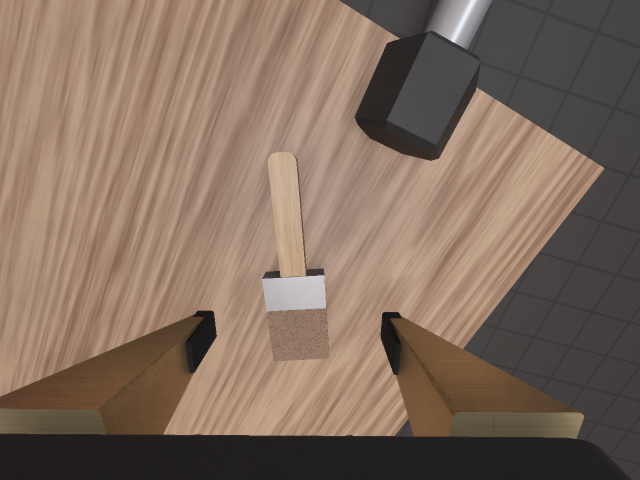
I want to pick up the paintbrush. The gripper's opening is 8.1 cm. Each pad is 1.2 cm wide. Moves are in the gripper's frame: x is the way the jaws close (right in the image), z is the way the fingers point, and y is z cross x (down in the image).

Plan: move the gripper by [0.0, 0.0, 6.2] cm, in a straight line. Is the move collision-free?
Yes.

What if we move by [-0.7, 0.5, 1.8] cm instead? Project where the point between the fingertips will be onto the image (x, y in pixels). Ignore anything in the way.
[288, 314]

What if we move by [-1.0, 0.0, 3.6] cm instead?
[287, 290]

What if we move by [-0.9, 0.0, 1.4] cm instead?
[283, 309]

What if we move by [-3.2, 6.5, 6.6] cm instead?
[266, 346]

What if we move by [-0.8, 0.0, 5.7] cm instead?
[293, 277]

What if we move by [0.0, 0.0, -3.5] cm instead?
[290, 382]

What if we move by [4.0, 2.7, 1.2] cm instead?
[371, 354]
